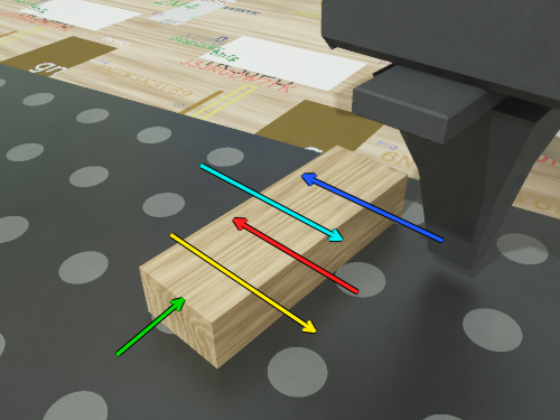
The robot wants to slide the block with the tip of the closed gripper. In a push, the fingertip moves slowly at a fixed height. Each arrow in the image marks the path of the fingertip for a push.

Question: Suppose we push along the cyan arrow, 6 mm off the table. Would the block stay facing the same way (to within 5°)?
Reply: No.

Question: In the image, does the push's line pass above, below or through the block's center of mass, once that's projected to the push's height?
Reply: Above it

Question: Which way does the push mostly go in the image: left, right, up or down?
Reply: right

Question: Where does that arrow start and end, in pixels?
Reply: From (201, 165) to (340, 239)
